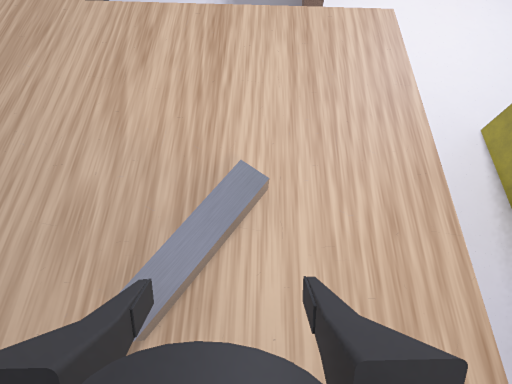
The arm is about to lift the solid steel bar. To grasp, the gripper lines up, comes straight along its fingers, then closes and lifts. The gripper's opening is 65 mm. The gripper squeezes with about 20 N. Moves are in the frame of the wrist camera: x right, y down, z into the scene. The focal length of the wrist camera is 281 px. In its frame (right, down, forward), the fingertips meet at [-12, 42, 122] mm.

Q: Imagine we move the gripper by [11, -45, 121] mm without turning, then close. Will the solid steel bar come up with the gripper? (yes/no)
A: no

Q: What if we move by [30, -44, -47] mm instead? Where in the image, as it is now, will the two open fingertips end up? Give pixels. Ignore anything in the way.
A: [201, 186] and [443, 184]

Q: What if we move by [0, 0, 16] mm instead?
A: [165, 278] and [297, 276]

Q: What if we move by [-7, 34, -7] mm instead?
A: [130, 380] and [289, 377]

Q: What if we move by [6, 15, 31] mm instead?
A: [185, 297] and [304, 295]
